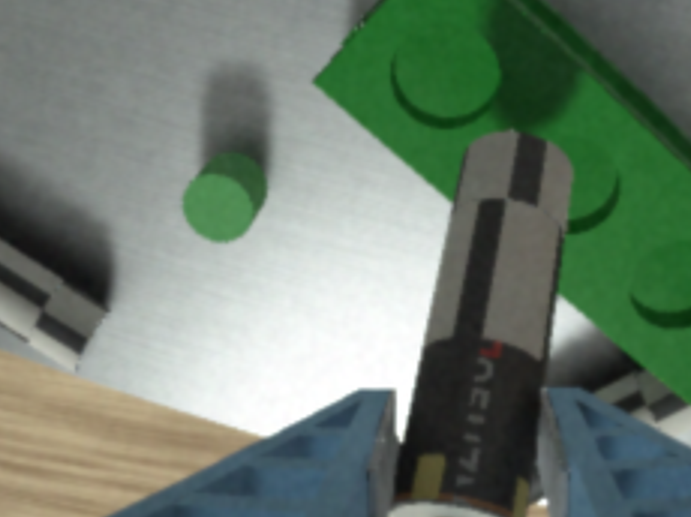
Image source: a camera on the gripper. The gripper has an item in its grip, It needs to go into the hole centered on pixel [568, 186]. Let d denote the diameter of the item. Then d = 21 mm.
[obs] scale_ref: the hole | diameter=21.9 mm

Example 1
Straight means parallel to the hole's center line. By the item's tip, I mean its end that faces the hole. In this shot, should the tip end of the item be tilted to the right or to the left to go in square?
It should be tilted to the left.

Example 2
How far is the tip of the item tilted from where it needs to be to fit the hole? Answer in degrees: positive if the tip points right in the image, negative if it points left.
+10°

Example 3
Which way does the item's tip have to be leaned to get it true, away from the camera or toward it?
Away

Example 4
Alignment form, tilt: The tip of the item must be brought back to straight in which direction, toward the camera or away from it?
The tip must be brought back 29° away from the camera.

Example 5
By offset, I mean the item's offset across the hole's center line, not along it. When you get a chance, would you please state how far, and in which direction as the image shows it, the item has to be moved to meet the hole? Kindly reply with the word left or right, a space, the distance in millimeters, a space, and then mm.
right 9.6 mm

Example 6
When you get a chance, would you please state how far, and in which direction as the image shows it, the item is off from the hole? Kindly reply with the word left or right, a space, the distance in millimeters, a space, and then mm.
left 9.6 mm

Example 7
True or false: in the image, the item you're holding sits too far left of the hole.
True

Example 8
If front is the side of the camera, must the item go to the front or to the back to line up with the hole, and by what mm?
To the back, 10.0 mm.

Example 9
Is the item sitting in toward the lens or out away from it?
in

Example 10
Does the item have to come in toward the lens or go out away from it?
out
